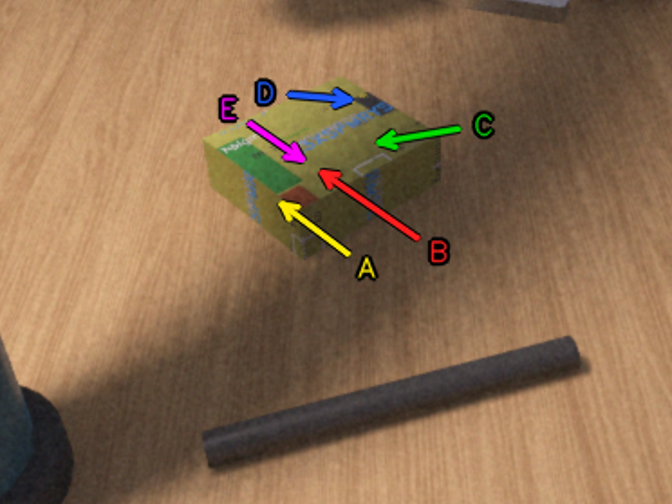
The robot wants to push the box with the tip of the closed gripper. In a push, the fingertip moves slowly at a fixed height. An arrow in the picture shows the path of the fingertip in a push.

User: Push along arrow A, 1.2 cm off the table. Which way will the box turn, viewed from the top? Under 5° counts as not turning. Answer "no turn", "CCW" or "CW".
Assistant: CW
